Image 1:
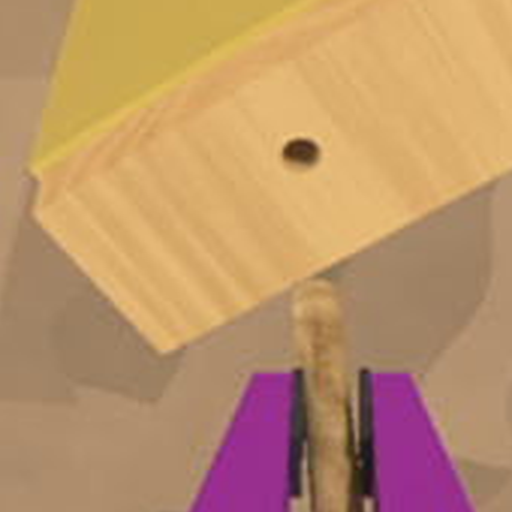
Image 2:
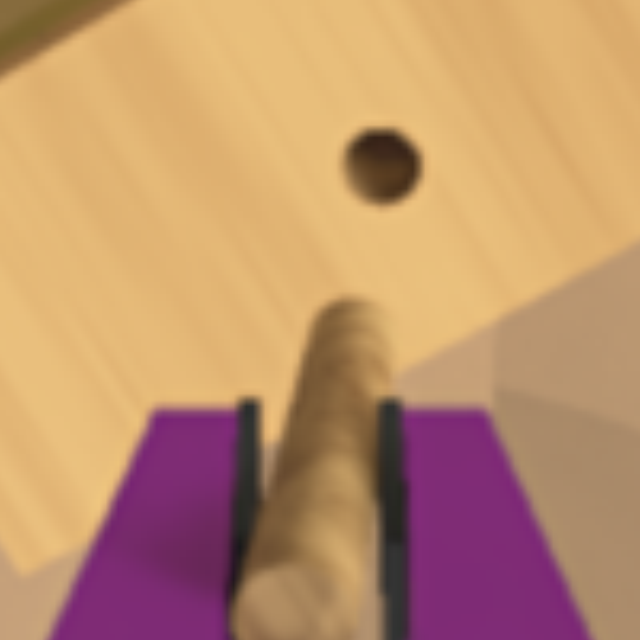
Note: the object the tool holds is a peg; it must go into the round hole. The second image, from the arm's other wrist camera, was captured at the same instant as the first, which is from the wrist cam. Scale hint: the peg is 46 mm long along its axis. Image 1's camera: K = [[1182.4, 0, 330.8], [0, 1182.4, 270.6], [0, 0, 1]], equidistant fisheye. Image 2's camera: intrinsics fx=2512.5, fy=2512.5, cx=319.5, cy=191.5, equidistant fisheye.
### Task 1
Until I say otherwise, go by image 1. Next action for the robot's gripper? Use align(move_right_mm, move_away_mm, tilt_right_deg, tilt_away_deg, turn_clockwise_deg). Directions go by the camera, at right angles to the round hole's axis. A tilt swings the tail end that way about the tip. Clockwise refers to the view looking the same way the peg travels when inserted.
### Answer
align(-0.1, 1.0, 0, -1, 0)
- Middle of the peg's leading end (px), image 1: [315, 297]
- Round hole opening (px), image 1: [301, 155]
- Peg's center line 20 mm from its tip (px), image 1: [325, 394]
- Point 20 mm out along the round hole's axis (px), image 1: [307, 220]
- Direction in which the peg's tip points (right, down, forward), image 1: [-0.08, -0.61, 0.79]
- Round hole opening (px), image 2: [381, 166]
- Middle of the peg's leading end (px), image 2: [353, 341]
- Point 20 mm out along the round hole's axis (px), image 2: [369, 236]
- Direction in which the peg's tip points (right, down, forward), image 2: [0.08, -0.25, 0.96]
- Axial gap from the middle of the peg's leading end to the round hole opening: 41.0 mm
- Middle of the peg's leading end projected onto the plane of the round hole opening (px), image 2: [381, 178]
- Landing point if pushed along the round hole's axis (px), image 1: [301, 150]
